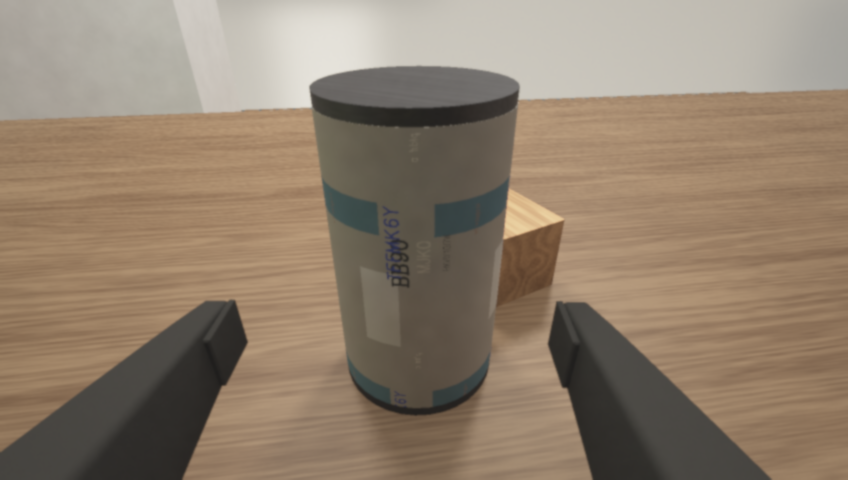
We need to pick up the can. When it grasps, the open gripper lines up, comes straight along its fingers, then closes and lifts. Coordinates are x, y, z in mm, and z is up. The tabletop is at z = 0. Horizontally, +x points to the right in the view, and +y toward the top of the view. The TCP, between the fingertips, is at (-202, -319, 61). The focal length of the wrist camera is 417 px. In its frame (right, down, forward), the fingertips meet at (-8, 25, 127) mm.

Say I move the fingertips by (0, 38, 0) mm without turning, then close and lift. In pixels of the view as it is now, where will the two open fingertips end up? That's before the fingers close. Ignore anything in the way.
(280, 253) and (525, 254)

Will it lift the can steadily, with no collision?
Yes
